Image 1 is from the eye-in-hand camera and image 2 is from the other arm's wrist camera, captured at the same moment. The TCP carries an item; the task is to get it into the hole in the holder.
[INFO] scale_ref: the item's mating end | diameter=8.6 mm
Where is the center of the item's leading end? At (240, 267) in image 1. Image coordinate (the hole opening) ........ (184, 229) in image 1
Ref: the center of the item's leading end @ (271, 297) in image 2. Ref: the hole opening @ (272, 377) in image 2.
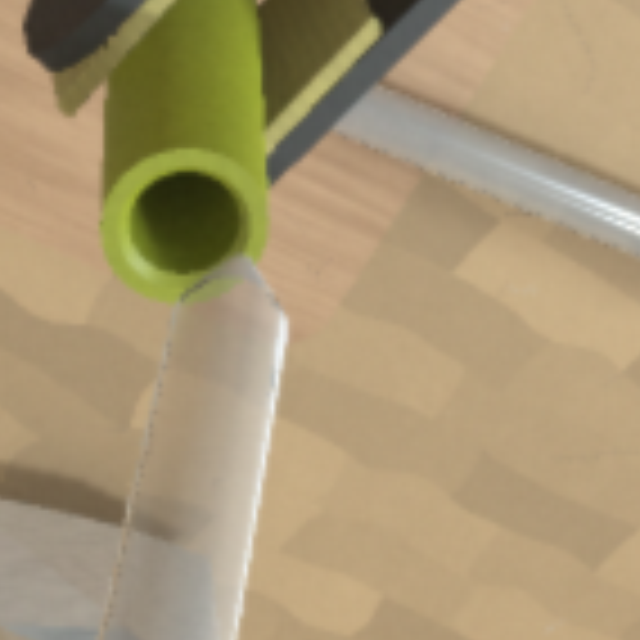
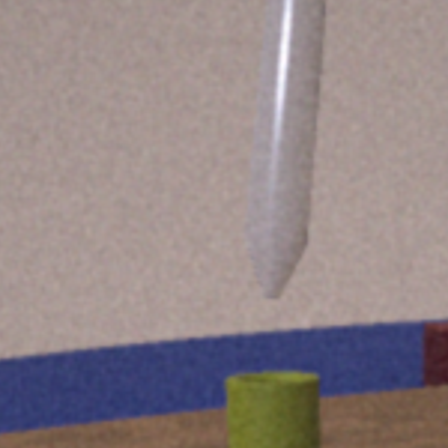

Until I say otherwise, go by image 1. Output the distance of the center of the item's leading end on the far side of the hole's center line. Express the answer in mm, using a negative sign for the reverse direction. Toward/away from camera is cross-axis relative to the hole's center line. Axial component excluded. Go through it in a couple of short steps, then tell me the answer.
Image 1: leading end at (240, 267), hole at (184, 229)
Image 2: leading end at (271, 297), hole at (272, 377)
Let g be the gap along the axis, d the offset away from image 1's camera, and s the offset to the right in image 1
s ≈ 4.3 mm
In image 1 it looks 2.8 mm out along the axis: 0.54 g + 0.84 d - 0.02 s = 2.8
In image 2 it looks 11.0 mm out along the axis: 0.99 g + 0.08 d - 0.09 s = 11.0
Solving: g = 11.8 mm, d = -4.2 mm
Final answer: -4.2

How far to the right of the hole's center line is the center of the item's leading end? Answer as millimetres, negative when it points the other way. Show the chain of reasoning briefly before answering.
Leading end at (240, 267), hole at (184, 229)
Gap along the axis ≈ 11.8 mm
Pushed straight in, it lands at (236, 179)
Its miss has a component of 53.7 px to the right
Scale that way ≈ 12.47 px/mm
Offset = 53.7 / 12.47 = 4.3 mm
Final answer: 4.3

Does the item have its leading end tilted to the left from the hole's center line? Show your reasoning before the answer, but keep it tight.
Leading end at (240, 267)
30 mm back along its center line: (188, 531)
If it were straight, that would be at (250, 536)
The difference has a component of 62.6 px to the left
At about 15.15 px/mm, that's 62.6 / 15.15 = 4.1 mm
Its back end leans asin(4.1 / 30) = 8° that way, so its leading end points to the right
Final answer: no
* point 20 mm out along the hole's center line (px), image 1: (185, 384)
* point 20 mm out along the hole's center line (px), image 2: (269, 241)
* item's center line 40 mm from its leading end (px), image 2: (293, 31)
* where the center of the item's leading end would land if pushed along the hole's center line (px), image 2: (273, 382)
